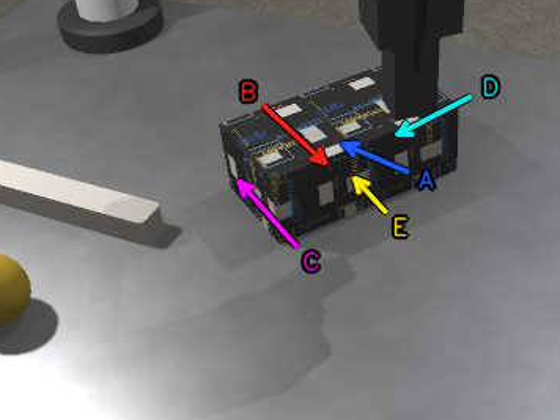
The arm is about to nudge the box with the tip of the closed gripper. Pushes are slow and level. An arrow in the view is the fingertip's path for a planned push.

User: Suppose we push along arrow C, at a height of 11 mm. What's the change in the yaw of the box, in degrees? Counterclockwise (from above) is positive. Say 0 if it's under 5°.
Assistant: -42
